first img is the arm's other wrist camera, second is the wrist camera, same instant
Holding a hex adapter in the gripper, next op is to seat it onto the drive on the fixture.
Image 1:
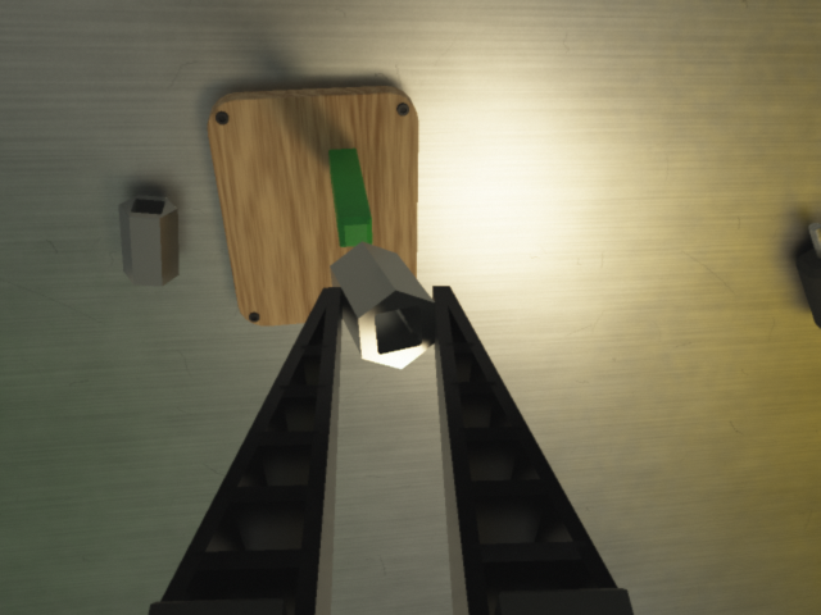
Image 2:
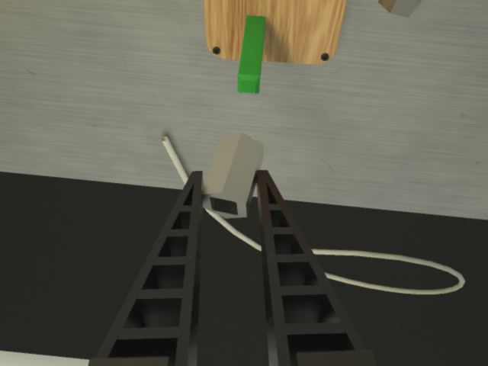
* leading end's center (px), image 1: [365, 277]
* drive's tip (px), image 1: [356, 234]
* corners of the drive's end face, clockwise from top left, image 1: [341, 223], [369, 221], [370, 245], [342, 247]
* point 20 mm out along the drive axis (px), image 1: [362, 273]
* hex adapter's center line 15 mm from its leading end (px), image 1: [382, 305]
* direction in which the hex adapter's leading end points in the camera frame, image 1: [-0.31, -0.45, 0.84]
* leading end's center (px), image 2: [242, 147]
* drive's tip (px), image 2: [248, 86]
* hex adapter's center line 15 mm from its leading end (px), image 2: [232, 179]
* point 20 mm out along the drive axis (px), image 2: [244, 118]
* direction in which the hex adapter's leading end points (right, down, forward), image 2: [0.25, -0.82, 0.51]
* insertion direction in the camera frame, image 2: [0.08, -0.77, 0.63]
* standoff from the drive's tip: 31 mm
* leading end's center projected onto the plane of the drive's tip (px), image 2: [248, 97]
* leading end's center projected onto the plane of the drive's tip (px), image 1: [354, 216]
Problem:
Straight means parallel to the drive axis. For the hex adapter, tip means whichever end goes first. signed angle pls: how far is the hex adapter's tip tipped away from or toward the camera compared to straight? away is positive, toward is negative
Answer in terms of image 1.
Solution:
+6°
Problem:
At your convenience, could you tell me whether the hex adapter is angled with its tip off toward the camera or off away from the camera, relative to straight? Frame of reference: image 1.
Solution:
Away
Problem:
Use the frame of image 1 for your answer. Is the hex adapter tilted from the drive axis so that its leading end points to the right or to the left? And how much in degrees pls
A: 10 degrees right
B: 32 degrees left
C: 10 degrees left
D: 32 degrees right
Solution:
C
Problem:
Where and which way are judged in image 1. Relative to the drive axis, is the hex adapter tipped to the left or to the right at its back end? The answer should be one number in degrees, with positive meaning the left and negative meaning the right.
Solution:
-10
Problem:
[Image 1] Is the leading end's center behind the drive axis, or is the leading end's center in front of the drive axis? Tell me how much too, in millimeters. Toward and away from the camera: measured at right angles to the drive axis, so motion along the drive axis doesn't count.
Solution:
6 mm in front
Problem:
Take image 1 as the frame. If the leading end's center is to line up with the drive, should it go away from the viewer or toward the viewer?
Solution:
away
